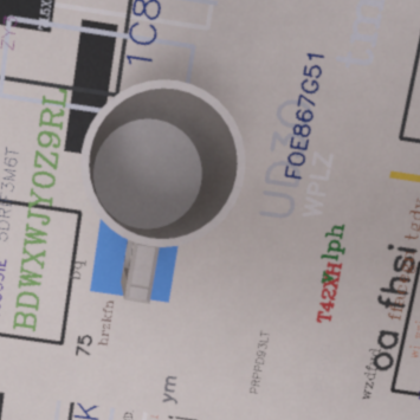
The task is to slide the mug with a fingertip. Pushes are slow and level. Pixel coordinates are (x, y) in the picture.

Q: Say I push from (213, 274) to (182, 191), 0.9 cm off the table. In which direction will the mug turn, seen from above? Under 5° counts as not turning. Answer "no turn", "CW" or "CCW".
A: CCW
